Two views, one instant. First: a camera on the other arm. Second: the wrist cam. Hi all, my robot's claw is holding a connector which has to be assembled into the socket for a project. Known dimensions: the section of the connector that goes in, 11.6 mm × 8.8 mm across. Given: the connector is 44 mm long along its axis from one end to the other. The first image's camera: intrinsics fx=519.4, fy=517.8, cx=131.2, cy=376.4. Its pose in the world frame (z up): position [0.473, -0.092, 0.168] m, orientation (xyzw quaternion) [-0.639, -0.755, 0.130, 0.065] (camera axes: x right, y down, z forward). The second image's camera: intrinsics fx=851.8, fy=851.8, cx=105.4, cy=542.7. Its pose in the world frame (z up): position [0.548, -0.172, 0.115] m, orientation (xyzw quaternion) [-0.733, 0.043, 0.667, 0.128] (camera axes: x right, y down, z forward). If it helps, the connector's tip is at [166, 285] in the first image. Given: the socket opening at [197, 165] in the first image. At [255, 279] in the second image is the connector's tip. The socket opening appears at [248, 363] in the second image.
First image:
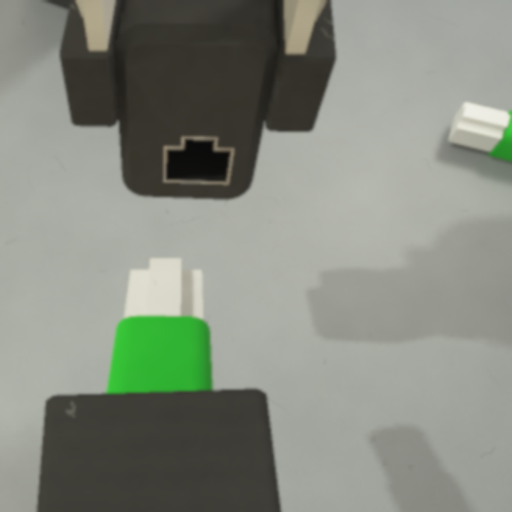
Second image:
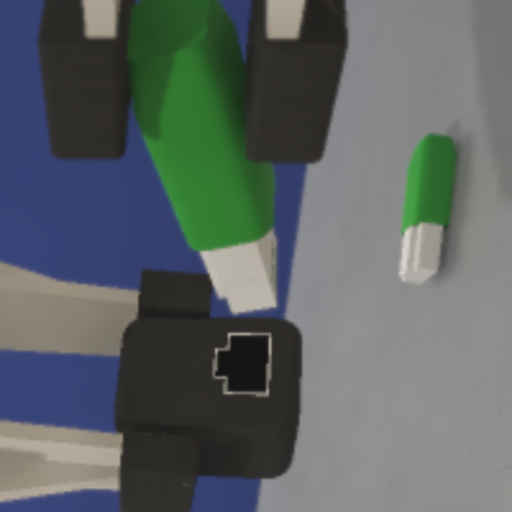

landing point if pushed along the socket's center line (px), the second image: [248, 383]

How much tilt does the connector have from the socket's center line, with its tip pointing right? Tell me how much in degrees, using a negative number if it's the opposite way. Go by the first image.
-1
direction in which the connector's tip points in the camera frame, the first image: [0.08, -0.71, 0.70]

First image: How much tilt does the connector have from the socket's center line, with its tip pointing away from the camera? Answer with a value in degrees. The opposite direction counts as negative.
+15

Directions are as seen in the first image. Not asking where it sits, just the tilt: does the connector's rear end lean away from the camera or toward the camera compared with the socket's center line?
toward
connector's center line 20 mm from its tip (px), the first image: [161, 368]
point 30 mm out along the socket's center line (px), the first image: [191, 283]
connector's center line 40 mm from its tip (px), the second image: [178, 52]

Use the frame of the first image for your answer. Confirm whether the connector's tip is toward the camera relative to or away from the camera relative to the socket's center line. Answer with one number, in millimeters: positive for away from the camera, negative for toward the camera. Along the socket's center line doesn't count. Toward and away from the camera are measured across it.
+0.4
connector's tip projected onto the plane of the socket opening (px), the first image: [175, 166]

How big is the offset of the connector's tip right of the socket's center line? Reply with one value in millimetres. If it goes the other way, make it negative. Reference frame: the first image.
-4.2

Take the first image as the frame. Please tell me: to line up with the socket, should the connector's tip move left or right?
right
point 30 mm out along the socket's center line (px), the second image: [254, 258]
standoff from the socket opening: 30.4 mm

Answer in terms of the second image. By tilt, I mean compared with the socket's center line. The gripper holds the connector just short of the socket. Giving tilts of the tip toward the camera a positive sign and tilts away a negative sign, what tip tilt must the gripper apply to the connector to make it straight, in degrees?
-2°

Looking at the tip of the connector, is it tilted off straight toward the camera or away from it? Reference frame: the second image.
Toward
